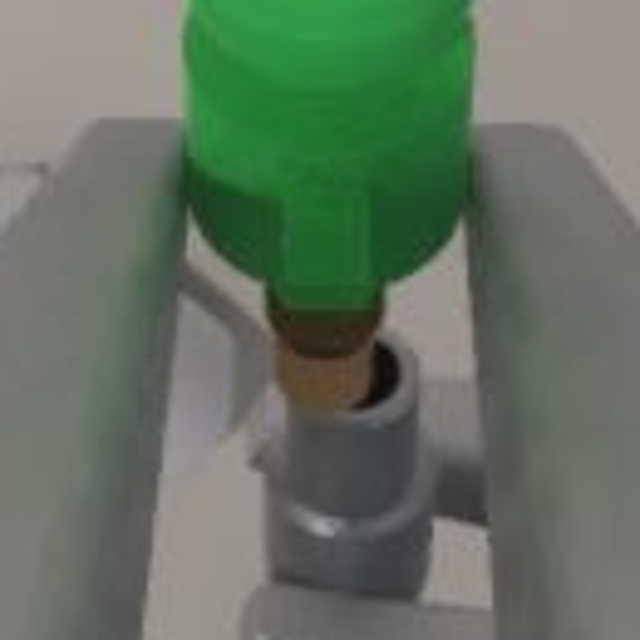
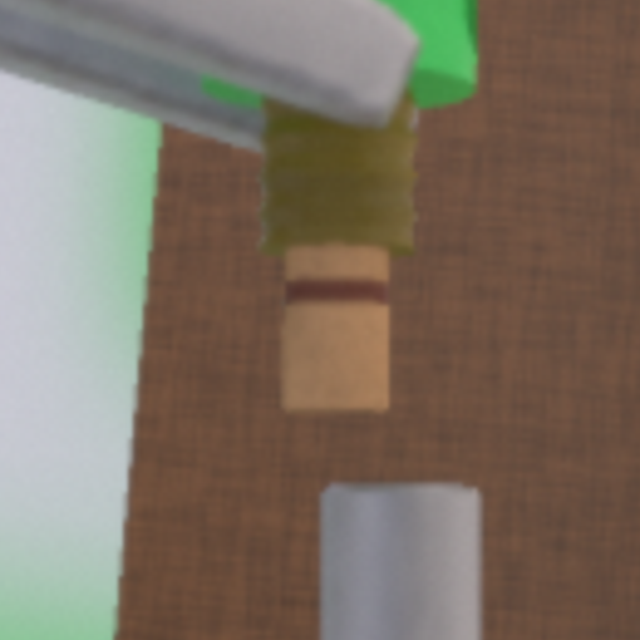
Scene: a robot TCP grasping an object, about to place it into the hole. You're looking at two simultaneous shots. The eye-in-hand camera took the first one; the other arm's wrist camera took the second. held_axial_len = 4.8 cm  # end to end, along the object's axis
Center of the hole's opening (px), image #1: (353, 371)
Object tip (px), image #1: (323, 378)
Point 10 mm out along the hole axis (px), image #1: (356, 275)
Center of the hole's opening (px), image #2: (401, 486)
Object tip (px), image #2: (335, 411)
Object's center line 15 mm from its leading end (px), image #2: (337, 147)
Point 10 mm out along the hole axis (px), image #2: (402, 306)
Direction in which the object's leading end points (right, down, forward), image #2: [-0.01, 0.99, -0.11]
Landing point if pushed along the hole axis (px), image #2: (335, 487)
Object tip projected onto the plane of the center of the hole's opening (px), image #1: (323, 418)

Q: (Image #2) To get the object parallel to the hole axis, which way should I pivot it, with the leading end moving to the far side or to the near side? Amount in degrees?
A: 0.0 deg

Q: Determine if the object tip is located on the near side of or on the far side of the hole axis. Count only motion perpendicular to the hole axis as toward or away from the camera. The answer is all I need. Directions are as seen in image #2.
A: Far side

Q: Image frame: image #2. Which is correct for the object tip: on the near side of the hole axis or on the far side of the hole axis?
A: Far side

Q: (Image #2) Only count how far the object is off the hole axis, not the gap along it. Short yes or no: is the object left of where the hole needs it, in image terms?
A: Yes

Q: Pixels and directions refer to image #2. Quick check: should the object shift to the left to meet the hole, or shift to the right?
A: It should shift to the right.
